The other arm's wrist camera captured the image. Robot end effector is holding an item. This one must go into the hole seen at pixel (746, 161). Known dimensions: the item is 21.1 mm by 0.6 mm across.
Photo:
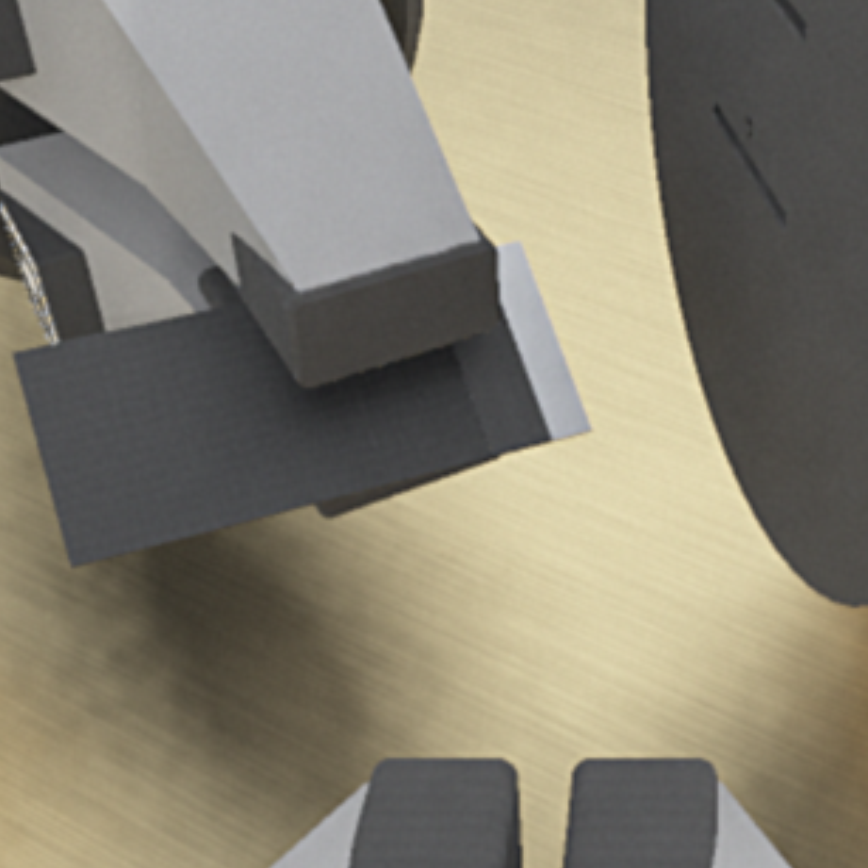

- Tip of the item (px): [555, 334]
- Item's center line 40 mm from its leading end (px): [133, 436]
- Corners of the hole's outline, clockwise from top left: [712, 99], [785, 215], [783, 229], [711, 113]
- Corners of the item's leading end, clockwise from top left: [521, 243], [591, 427], [590, 429], [520, 246]
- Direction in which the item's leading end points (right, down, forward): [0.91, -0.27, 0.31]
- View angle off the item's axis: 74.2 degrees
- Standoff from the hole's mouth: 21.7 mm
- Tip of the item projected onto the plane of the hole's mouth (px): [766, 302]
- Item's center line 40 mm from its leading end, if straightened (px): [126, 401]
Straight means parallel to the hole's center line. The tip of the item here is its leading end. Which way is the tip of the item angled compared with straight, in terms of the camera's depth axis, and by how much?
Away from the camera, 5.5°
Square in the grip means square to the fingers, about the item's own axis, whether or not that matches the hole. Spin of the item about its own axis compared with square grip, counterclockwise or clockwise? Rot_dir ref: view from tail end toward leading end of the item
Clockwise
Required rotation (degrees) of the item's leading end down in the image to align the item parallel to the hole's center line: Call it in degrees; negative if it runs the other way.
4.3
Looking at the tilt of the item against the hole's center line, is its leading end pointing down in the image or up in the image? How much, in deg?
Up, 4.3 degrees
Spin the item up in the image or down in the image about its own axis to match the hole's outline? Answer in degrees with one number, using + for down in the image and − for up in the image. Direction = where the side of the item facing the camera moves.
-26.2
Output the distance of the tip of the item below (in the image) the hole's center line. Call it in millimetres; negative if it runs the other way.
13.9
